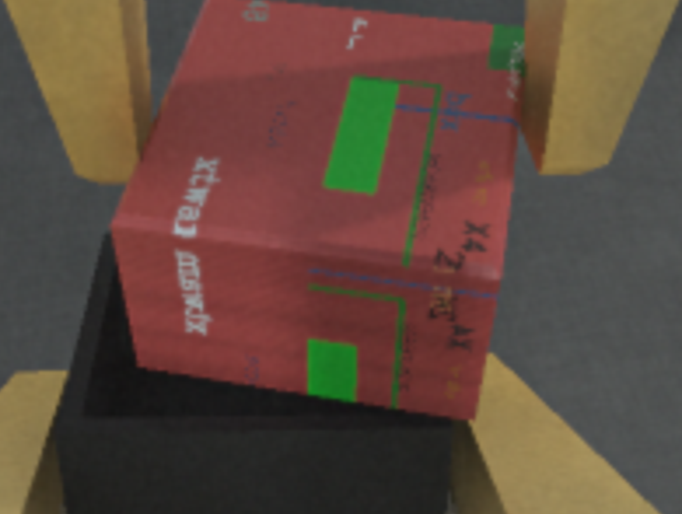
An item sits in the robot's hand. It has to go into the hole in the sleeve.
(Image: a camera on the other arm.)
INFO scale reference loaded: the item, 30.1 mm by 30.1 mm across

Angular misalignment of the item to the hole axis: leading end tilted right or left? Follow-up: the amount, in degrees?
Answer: 0°
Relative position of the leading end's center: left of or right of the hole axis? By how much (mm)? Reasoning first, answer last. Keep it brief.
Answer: Leading end at (333, 271), hole at (256, 317)
Gap along the axis ≈ 5.6 mm
Pushed straight in, it lands at (333, 319)
Its miss has a component of 77.2 px right
Scale that way ≈ 10.07 px/mm
Offset = 77.2 / 10.07 = 7.7 mm
Final answer: Right, 7.7 mm
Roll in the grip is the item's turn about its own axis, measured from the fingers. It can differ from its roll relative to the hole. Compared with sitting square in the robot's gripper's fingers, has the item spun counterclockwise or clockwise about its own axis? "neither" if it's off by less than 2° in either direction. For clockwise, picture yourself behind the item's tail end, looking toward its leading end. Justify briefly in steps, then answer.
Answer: Across its leading end, its midline runs from (190, 250) to (483, 292)
Square in the fingers, that would run from (185, 274) to (483, 268)
So it's rolled about 12° clockwise
Final answer: Clockwise
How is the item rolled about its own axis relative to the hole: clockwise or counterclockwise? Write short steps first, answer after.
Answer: Across its leading end, its midline runs from (190, 250) to (483, 292)
Matched to the hole, that would run from (185, 274) to (483, 268)
So it's rolled about 12° clockwise
Final answer: Clockwise
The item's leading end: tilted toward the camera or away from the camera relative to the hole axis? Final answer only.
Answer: Away
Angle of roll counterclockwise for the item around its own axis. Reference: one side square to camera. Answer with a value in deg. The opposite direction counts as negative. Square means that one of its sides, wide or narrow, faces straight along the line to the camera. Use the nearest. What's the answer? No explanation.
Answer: -10
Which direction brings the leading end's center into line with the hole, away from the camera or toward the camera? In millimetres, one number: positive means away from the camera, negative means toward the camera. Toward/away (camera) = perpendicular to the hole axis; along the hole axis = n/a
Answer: 0.7
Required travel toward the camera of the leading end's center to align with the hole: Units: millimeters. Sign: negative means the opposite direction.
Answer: -0.7
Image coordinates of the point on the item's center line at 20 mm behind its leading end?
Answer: (335, 113)
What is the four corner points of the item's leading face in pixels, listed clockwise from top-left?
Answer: (224, 152), (497, 187), (466, 417), (149, 366)
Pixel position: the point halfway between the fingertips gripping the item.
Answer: (337, 154)
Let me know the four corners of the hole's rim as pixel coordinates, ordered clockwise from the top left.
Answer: (120, 240), (398, 235), (426, 413), (80, 418)
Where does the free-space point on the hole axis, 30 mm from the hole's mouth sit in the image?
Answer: (243, 29)
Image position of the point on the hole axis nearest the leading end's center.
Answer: (254, 269)
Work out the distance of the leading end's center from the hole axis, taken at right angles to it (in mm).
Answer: 7.7 mm
